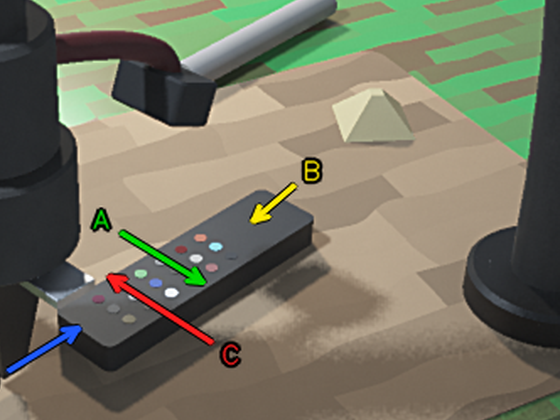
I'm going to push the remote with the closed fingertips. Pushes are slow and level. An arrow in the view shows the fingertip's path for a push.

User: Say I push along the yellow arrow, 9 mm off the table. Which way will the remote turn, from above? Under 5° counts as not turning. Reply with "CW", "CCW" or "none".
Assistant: none
